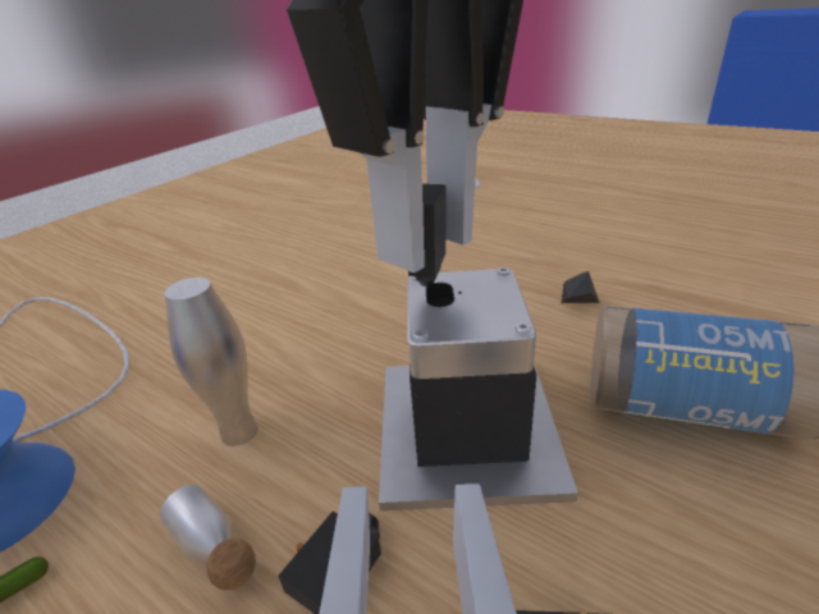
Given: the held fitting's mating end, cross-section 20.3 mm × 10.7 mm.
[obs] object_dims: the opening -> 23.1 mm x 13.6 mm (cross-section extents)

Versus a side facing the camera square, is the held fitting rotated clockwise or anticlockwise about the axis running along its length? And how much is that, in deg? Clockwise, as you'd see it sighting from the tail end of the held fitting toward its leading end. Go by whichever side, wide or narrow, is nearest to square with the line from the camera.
13° clockwise
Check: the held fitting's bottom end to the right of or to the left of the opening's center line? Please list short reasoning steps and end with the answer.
Leading end at (428, 281), opening at (439, 294)
Gap along the axis ≈ 6.1 mm
Pushed straight in, it lands at (428, 292)
Its miss has a component of 10.9 px to the left
Scale that way ≈ 2.08 px/mm
Offset = 10.9 / 2.08 = 5.2 mm
Answer: left
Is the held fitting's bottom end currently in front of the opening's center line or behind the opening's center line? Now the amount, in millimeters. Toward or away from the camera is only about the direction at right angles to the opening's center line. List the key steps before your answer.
Leading end at (428, 281), opening at (439, 294)
Gap along the axis ≈ 6.1 mm
Pushed straight in, it lands at (428, 292)
Its miss has a component of 2.7 px away from the viewer
Scale that way ≈ 1.08 px/mm
Offset = 2.7 / 1.08 = 2.5 mm
Answer: 2.5 mm behind
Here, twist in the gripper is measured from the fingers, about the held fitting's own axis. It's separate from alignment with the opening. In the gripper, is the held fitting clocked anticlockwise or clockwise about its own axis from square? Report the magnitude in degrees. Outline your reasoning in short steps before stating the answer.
Across its leading end, its midline runs from (421, 280) to (434, 281)
Square in the fingers, that would run from (423, 279) to (433, 283)
So it's rolled about 28° anticlockwise
Answer: 28° anticlockwise
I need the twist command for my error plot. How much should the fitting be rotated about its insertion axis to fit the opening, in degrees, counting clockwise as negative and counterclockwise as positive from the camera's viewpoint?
15°
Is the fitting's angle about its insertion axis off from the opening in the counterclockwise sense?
No.
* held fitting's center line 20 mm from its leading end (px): (427, 242)
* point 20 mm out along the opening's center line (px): (438, 256)
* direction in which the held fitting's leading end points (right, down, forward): [0.04, 0.85, 0.53]
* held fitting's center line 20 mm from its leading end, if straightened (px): (426, 243)
